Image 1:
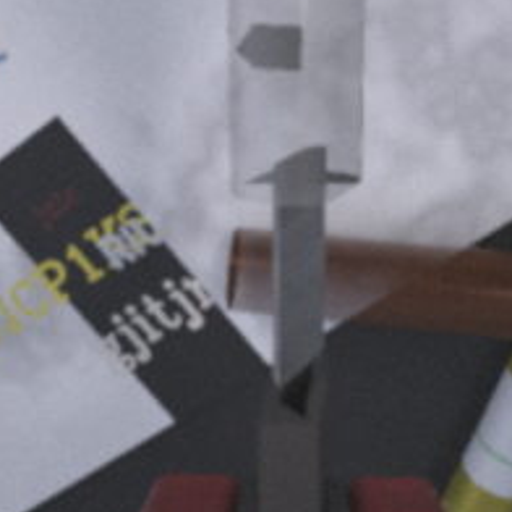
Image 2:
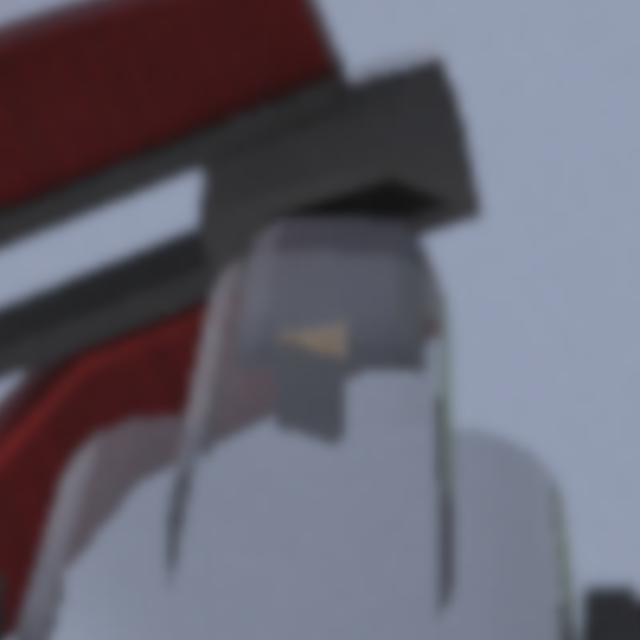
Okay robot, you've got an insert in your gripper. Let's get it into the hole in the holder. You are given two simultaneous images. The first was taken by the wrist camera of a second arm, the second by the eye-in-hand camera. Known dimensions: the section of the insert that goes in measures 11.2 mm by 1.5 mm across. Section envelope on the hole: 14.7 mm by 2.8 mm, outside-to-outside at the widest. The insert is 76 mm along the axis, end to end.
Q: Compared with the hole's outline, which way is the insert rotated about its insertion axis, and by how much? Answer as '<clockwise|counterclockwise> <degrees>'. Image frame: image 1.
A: clockwise 19.5
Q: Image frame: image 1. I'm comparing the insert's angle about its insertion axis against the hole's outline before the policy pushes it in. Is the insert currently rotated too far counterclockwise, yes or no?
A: No.
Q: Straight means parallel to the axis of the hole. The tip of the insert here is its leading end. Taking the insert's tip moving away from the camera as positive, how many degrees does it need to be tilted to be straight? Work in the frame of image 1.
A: -2.4°
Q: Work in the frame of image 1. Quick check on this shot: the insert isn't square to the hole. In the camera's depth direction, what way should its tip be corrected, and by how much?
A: Toward the camera, 2.4°
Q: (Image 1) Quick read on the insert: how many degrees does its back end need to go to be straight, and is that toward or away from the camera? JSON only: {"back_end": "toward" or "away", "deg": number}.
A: {"back_end": "away", "deg": 2.4}
